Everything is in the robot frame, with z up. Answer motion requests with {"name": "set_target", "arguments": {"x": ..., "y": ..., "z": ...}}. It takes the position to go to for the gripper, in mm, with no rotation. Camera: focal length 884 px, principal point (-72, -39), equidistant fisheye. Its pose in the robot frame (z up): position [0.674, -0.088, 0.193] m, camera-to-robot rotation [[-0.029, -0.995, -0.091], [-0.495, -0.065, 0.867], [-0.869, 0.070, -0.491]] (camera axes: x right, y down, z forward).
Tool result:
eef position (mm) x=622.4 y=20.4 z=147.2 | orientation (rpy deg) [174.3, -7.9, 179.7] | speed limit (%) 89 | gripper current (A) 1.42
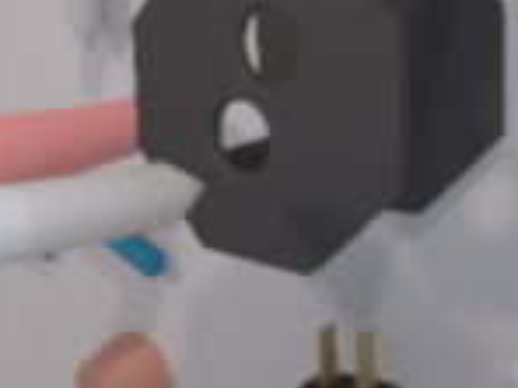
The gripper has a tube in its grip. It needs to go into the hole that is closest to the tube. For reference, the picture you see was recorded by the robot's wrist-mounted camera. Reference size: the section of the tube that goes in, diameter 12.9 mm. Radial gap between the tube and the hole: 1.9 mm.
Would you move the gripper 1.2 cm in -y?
{"name": "set_target", "arguments": {"x": 622.4, "y": 8.4, "z": 147.2}}

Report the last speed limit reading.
89%

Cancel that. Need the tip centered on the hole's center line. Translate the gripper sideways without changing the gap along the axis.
{"name": "set_target", "arguments": {"x": 629.3, "y": 22.4, "z": 147.2}}
